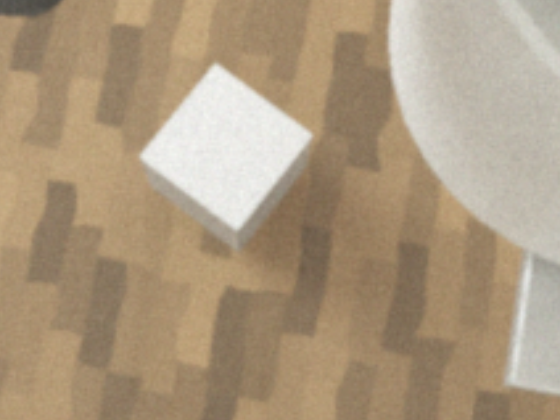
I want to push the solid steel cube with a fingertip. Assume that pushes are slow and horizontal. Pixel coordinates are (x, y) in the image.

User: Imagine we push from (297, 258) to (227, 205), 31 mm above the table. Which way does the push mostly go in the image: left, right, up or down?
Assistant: left

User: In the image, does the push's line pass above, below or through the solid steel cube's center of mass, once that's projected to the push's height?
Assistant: Below it

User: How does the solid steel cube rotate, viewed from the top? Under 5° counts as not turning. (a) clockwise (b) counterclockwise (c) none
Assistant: a
